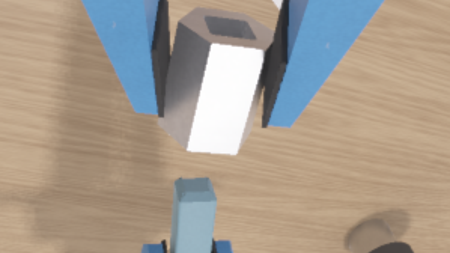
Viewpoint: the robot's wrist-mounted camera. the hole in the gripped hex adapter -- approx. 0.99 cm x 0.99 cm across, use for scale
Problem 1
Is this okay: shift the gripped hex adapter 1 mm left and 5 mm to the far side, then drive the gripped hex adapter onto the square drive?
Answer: Not yet. Swing the gripped hex adapter's tail end 7° left and 2° to the far side, pivoting on its leading end. Then make that move, and guide it straight on.
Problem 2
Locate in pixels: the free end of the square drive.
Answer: [195, 184]
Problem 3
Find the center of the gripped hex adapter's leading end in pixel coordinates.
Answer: [204, 129]
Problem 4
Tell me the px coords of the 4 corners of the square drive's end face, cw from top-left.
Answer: [178, 176], [208, 175], [214, 193], [182, 194]
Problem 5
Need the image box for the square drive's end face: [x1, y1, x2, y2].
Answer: [178, 175, 214, 194]
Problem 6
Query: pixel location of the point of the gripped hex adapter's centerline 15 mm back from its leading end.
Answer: [218, 71]
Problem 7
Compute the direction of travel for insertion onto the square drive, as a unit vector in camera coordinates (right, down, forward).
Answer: [-0.06, 0.87, 0.48]
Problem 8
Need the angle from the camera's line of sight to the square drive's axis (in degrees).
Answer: 56
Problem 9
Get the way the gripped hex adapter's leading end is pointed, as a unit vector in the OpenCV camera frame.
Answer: [-0.19, 0.84, 0.52]
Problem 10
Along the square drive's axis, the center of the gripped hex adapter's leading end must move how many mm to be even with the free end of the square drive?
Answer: 18 mm
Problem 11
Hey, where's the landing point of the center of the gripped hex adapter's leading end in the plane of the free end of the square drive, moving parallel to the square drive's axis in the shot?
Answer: [198, 195]
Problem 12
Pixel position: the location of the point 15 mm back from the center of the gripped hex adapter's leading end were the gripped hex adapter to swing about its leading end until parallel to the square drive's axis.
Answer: [210, 68]
